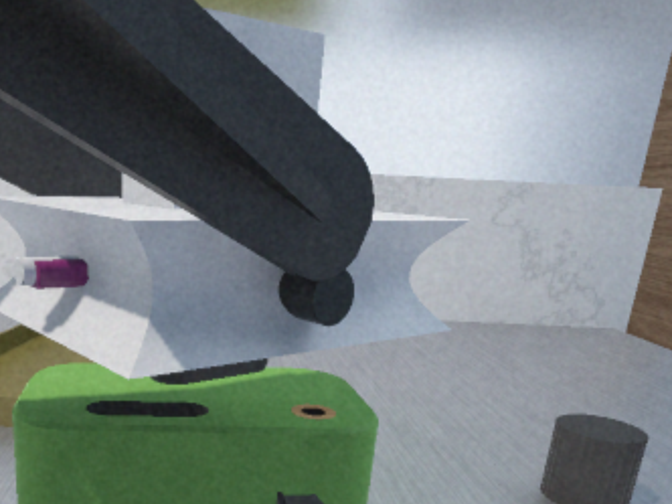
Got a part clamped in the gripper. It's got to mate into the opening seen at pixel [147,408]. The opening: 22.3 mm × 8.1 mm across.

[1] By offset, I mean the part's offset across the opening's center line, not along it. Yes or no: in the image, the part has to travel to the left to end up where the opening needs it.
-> Yes
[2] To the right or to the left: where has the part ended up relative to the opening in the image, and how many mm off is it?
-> To the right, 10.3 mm
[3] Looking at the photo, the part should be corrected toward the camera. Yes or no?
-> No
